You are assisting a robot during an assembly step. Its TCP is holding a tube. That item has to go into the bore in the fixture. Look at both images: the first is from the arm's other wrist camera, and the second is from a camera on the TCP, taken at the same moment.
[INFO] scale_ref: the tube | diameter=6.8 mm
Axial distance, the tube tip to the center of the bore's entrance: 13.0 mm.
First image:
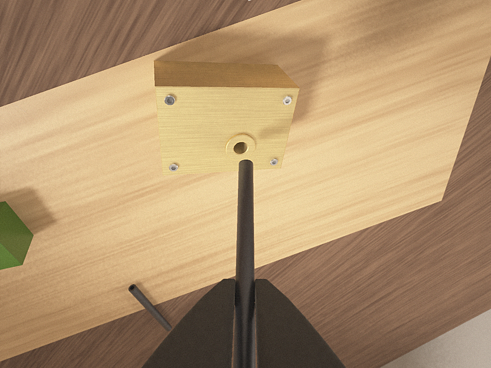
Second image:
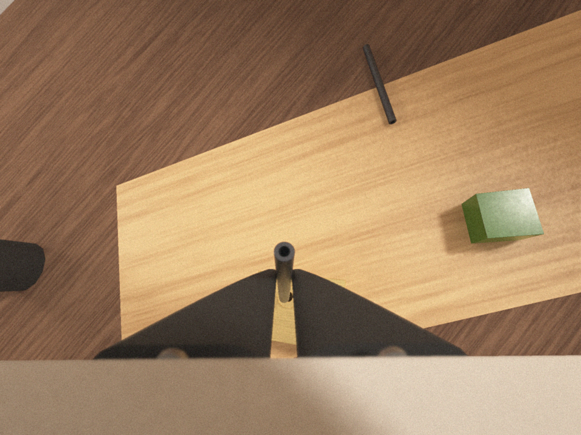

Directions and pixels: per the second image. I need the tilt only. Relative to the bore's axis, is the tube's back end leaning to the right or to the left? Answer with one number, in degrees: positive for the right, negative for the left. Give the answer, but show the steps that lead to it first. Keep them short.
Tip at (284, 297)
50 mm back along its center line: (284, 280)
If it were straight, that would be at (256, 303)
The difference has a component of 25.1 px to the right
At about 2.07 px/mm, that's 25.1 / 2.07 = 12.1 mm
Its back end leans asin(12.1 / 50) = 14° that way, so its tip points to the left
So: 14

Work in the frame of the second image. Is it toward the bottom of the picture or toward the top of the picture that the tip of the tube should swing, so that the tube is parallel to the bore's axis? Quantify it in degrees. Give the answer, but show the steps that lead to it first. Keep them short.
Tip at (284, 297)
50 mm back along its center line: (284, 280)
If it were straight, that would be at (256, 303)
The difference has a component of 23.6 px toward the top of the picture
At about 2.26 px/mm, that's 23.6 / 2.26 = 10.4 mm
Its back end leans asin(10.4 / 50) = 12° that way, so its tip points toward the bottom of the picture
So: up, 12 degrees
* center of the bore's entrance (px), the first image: (240, 148)
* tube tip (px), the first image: (245, 164)
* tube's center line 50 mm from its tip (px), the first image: (245, 269)
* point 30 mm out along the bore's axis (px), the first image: (257, 187)
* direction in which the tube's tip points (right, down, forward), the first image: [0.01, -0.80, 0.60]
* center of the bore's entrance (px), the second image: (287, 296)
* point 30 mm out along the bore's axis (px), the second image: (275, 299)
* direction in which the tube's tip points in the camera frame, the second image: [-0.02, 0.45, 0.89]
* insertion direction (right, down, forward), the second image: [0.22, 0.25, 0.94]
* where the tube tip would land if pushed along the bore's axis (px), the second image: (288, 296)
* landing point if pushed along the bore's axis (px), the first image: (239, 149)

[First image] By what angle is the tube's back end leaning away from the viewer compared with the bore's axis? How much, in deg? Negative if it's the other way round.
7

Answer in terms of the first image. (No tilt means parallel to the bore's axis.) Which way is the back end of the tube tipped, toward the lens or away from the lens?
Away from the lens

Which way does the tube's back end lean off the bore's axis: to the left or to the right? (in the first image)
left
